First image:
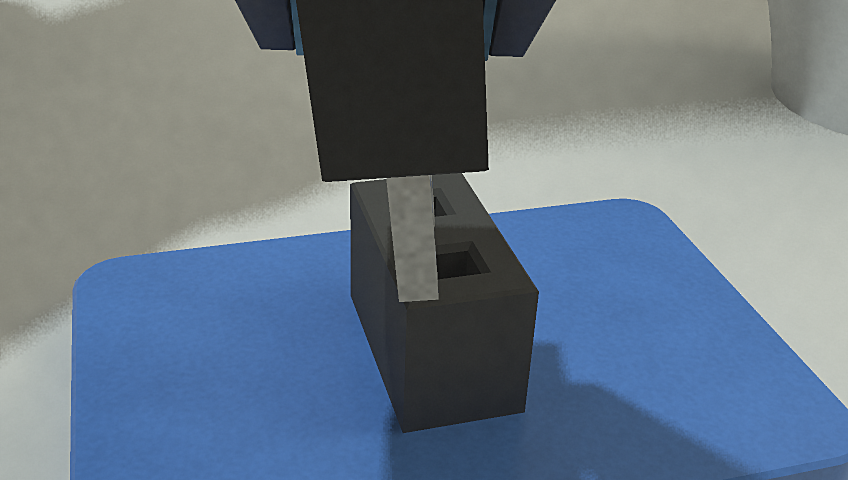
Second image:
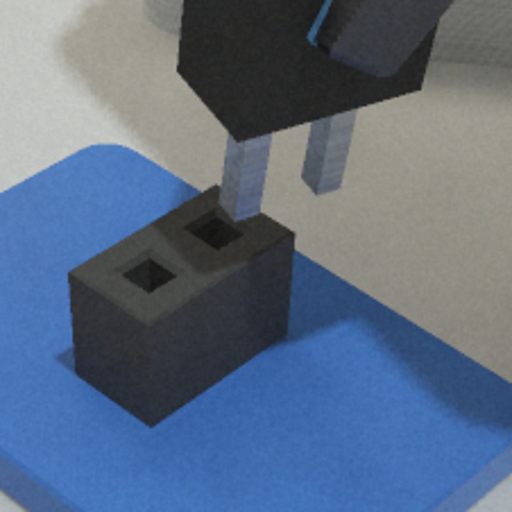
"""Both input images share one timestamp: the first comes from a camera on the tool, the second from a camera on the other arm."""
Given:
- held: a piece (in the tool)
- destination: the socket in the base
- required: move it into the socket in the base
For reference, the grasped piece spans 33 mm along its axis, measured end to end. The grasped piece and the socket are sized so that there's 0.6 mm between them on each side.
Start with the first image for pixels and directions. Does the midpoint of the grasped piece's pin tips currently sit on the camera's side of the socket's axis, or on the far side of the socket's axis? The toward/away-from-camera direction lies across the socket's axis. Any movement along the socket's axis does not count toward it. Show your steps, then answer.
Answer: The first image: tip at (417, 251), socket at (437, 230)
The second image: tip at (280, 195), socket at (184, 249)
Let g be the gap along the axis, d the offset away from the first image's camera, and s the offset to the right in the first image
s ≈ -1.9 mm
In the first image it looks -2.1 mm out along the axis: 0.85 g + 0.53 d + 0.01 s = -2.1
In the second image it looks 11.8 mm across the axis (right is positive): -0.88 d - 0.47 s = 11.8
Solving: g = 5.3 mm, d = -12.4 mm
Answer: Camera's side
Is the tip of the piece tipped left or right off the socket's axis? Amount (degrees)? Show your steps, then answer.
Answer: Tip at (417, 251)
20 mm back along its center line: (401, 60)
If it were straight, that would be at (425, 57)
The difference has a component of 23.7 px left
At about 11.62 px/mm, that's 23.7 / 11.62 = 2.0 mm
Its tail end leans asin(2.0 / 20) = 6° that way, so its tip points right
Answer: Right, 6°
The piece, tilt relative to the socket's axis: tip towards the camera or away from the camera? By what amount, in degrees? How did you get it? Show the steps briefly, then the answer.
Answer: If it were straight, the piece would be seen about 57° from end-on
It's seen about 55° from end-on
Its tail end leans 57 - 55 = 2° towards the camera, so its tip points away from the camera
Answer: Away, 2°
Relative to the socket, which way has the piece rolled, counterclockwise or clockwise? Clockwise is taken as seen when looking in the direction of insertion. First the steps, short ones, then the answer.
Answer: Across its tip, its midline runs from (399, 252) to (436, 250)
Matched to the socket, that would run from (399, 255) to (435, 247)
So it's rolled about 15° clockwise
Answer: Clockwise
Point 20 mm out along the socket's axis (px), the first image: (445, 59)
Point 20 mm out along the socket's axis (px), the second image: (184, 100)
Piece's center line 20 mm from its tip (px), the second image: (306, 49)
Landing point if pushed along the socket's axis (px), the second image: (278, 231)
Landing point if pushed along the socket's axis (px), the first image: (416, 294)
